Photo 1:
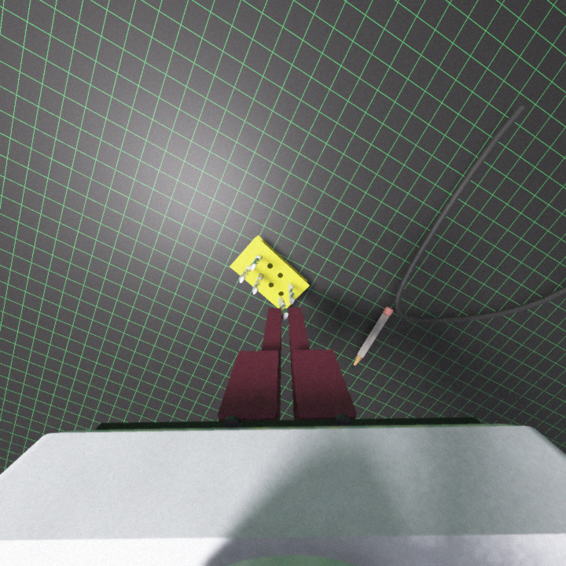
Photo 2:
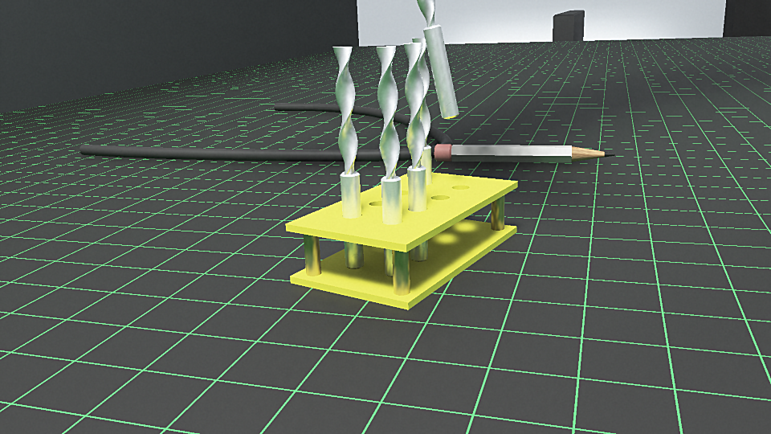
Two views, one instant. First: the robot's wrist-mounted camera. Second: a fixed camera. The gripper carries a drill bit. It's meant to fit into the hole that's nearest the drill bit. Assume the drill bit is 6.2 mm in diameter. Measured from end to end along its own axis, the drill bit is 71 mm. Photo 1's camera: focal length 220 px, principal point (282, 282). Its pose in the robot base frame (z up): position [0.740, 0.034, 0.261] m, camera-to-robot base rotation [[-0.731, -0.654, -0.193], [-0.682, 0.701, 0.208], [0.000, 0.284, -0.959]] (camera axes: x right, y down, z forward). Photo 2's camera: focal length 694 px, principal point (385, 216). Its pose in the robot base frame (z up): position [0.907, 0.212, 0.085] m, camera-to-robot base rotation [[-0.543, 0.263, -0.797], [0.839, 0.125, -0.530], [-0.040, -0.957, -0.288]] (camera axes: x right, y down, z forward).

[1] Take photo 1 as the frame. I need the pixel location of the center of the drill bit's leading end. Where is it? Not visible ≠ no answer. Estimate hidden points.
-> (280, 299)
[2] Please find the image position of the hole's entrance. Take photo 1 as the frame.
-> (281, 293)
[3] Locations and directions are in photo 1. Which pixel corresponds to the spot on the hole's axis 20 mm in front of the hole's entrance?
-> (280, 300)
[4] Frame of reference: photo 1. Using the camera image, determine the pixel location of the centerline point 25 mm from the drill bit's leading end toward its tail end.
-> (282, 303)
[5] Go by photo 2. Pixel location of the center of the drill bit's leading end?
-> (450, 117)
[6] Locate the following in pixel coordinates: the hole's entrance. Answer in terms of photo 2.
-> (460, 187)
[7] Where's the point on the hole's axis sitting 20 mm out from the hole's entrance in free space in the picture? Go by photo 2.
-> (460, 133)
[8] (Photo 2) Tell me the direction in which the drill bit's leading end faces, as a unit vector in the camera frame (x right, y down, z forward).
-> [0.23, 0.94, 0.26]
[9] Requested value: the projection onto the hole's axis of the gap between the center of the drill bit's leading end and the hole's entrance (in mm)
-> 26.2 mm
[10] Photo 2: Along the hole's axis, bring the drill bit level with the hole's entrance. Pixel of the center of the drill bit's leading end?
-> (451, 188)
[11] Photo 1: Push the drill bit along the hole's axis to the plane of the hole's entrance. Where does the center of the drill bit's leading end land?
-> (281, 291)
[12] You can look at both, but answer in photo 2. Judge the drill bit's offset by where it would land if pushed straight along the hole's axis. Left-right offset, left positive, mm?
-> 3.3 mm
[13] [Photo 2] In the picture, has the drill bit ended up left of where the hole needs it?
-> Yes
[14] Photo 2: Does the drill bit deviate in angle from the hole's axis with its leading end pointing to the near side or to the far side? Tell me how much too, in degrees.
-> 0°
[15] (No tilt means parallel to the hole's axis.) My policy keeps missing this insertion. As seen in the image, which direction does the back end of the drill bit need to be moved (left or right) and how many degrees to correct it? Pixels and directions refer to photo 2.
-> Right, 11 degrees
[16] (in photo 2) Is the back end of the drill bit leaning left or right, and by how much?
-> Left, 11°
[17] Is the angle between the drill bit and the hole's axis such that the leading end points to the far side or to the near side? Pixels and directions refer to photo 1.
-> far side
